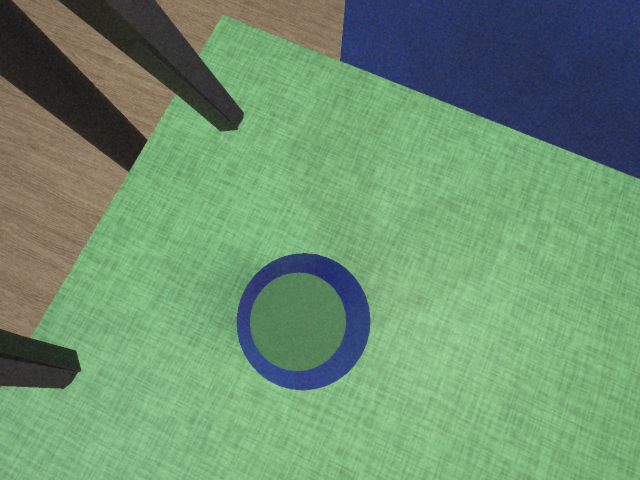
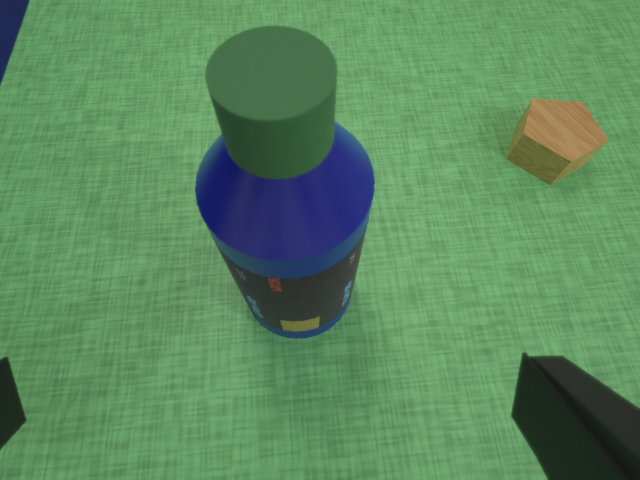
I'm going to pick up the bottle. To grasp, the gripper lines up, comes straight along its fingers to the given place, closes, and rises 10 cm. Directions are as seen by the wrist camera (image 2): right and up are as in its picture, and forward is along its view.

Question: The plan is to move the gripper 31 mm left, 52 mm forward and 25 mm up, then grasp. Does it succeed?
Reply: No.

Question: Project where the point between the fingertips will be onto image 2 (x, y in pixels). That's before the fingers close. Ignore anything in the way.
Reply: (193, 253)

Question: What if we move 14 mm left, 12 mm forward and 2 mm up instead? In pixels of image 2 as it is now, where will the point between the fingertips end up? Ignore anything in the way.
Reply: (214, 357)

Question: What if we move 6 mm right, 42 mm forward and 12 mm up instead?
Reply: (306, 296)

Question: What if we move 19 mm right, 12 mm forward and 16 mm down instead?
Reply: (356, 435)

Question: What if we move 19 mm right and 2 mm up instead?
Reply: (363, 378)

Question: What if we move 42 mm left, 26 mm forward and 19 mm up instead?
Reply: (121, 278)

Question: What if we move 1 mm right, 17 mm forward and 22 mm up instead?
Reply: (282, 270)

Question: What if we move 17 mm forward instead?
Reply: (277, 361)

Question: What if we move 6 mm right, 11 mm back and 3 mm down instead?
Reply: (293, 426)
